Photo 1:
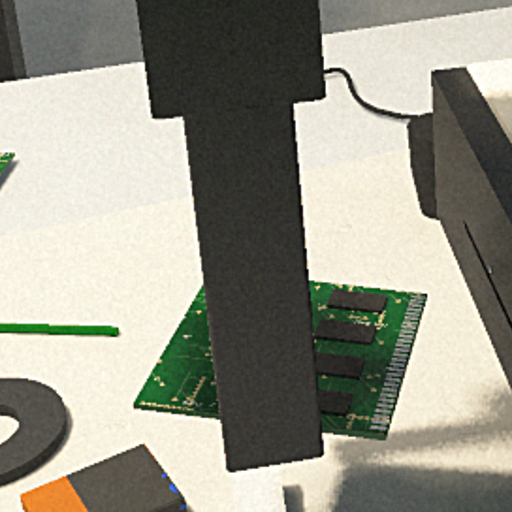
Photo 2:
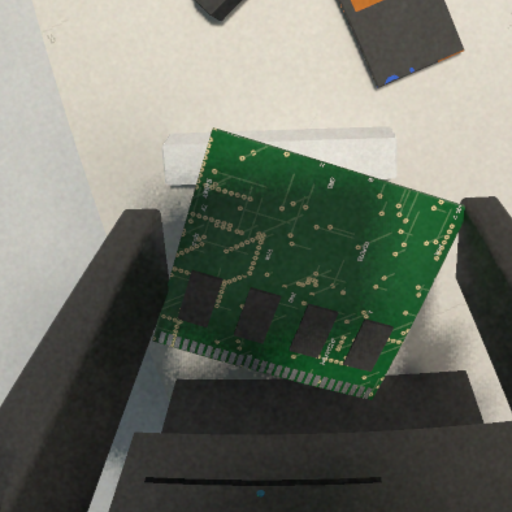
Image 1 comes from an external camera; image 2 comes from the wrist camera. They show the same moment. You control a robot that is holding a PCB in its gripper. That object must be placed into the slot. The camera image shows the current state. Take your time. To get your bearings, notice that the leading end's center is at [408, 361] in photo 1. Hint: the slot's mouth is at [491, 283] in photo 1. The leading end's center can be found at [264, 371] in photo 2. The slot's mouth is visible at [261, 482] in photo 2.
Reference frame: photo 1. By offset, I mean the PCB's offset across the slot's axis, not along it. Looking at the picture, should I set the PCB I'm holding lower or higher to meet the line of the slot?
higher
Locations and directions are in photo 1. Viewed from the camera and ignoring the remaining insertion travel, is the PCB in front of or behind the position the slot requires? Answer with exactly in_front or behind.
behind
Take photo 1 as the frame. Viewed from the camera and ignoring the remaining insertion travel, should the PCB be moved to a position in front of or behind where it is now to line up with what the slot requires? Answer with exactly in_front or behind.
in_front
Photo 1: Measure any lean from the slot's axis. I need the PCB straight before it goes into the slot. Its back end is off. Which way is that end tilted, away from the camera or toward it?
Away from the camera.
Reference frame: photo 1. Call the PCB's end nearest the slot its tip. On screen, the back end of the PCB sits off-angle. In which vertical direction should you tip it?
Down
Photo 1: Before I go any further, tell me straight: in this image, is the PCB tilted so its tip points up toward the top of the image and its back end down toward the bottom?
No
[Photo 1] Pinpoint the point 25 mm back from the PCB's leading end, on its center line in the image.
[307, 349]
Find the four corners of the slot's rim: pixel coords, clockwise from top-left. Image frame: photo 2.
[147, 476], [379, 476], [380, 482], [145, 482]
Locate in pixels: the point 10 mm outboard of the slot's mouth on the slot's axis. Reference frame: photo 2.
[259, 454]
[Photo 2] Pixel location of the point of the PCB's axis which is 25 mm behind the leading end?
[295, 294]
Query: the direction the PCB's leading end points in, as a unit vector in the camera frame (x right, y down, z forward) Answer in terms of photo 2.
[-0.29, 0.88, 0.38]
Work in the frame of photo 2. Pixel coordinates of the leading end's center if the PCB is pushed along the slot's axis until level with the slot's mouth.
[268, 433]
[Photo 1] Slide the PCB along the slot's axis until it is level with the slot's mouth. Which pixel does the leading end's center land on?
[492, 348]
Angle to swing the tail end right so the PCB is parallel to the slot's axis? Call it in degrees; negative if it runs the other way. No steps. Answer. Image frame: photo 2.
-20
